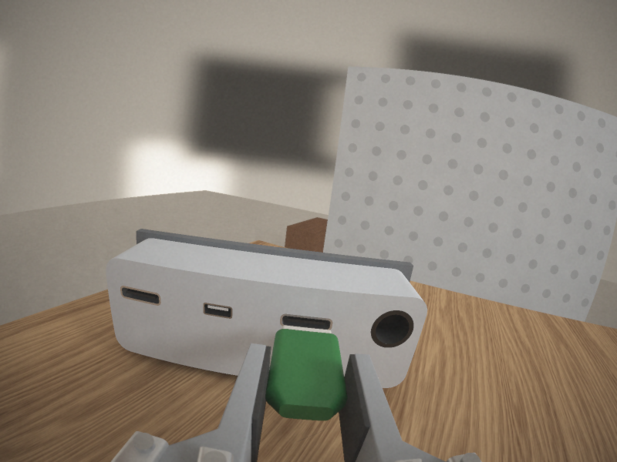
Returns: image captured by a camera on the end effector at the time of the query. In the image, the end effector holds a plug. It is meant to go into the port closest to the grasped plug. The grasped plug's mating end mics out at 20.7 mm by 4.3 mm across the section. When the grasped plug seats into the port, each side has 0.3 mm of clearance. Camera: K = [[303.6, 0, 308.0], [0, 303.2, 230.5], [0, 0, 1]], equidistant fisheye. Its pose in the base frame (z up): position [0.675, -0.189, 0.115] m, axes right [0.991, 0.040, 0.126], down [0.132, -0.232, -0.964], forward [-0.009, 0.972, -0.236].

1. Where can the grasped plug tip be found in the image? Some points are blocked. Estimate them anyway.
(306, 331)
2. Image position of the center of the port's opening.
(306, 322)
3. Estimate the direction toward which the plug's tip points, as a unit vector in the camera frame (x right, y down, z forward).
[0.00, -0.23, 0.97]
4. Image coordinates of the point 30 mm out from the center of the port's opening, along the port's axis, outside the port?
(305, 365)
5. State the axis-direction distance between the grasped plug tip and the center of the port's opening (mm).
7.0 mm
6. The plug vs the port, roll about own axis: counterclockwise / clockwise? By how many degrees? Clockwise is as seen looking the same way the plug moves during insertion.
0 deg
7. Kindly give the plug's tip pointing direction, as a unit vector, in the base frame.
[-0.04, 1.00, -0.01]
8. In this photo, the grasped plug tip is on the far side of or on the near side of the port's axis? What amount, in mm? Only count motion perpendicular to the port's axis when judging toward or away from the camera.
Far side, 0.2 mm
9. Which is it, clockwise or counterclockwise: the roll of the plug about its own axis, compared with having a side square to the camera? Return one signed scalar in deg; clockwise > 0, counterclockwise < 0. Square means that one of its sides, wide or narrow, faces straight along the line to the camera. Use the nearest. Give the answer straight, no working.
7
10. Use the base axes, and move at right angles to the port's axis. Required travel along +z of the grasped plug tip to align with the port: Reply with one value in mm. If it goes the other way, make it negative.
0.2
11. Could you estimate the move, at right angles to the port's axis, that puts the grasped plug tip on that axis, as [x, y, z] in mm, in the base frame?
[-0.1, 0.0, 0.2]
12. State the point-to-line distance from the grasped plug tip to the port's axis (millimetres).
0.2 mm
